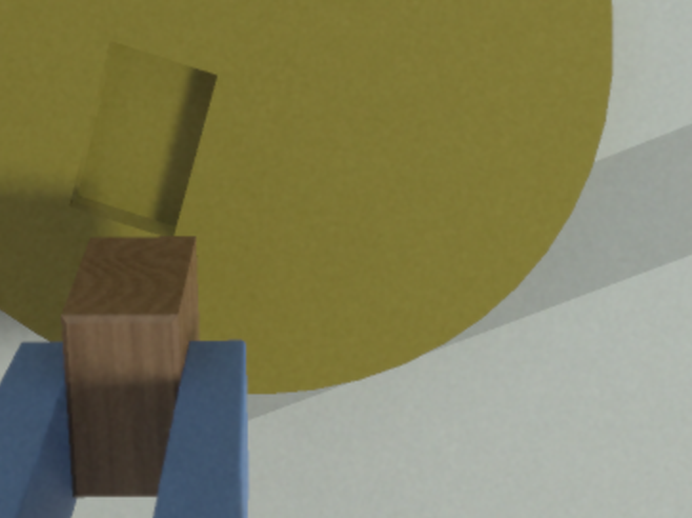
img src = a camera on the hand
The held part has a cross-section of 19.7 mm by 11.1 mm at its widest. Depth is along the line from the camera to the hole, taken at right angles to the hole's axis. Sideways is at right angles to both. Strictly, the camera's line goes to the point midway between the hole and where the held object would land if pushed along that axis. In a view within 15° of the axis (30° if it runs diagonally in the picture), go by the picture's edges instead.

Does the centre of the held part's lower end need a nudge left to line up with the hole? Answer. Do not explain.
yes

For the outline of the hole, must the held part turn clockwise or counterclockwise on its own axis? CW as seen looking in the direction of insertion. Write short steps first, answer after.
Across its leading end, its midline runs from [101, 319] to [194, 319]
Matched to the hole, that would run from [102, 307] to [192, 330]
So it's rolled about 16° counterclockwise
Answer: clockwise

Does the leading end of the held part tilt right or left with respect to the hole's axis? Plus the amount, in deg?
left, 6 deg

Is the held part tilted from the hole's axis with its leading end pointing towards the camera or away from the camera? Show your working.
If it were straight, the held part would be seen about 32° from end-on
It's seen about 26° from end-on
Its tail end leans 32 - 26 = 6° towards the camera, so its leading end points away from the camera
Answer: away

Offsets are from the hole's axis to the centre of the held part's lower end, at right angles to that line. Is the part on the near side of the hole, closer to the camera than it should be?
No

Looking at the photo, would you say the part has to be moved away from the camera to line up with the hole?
No
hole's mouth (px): [142, 142]
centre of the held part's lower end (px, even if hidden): [147, 319]
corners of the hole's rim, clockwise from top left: [109, 40], [217, 75], [173, 239], [69, 206]
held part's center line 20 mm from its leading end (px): [124, 406]
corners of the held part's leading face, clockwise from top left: [96, 239], [191, 239], [196, 396], [105, 397]
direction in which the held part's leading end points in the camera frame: [-0.04, -0.33, 0.94]
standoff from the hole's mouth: 11.5 mm
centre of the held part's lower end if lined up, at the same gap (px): [114, 183]
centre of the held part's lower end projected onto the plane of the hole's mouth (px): [173, 272]
